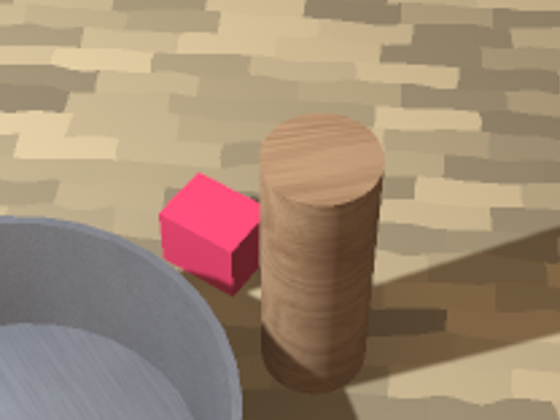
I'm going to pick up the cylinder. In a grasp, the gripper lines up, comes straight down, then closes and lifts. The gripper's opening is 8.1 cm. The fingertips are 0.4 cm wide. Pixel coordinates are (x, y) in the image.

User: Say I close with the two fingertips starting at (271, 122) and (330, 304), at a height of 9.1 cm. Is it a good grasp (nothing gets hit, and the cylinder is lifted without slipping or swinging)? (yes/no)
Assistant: yes
